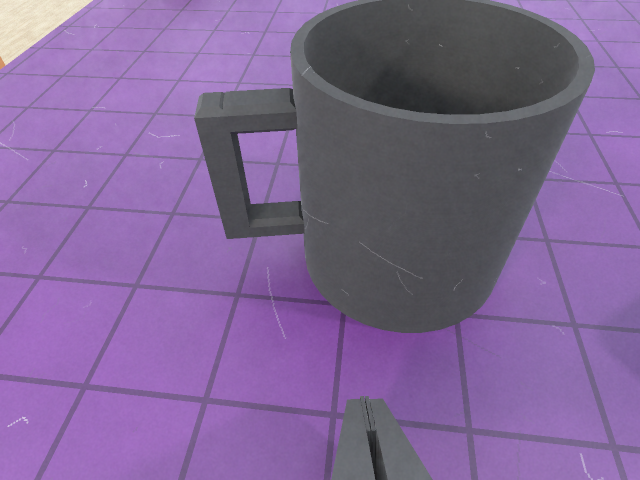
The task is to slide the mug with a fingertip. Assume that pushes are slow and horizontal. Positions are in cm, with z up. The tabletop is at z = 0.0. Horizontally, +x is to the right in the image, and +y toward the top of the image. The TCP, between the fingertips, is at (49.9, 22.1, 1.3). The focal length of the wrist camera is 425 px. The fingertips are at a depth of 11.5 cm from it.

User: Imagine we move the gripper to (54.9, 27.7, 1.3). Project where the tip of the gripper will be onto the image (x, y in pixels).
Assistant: (492, 260)

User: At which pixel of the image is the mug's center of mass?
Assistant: (393, 184)

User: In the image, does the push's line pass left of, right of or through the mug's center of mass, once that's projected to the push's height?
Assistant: Right of it

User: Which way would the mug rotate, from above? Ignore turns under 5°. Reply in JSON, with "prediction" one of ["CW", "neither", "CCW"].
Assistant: {"prediction": "CCW"}
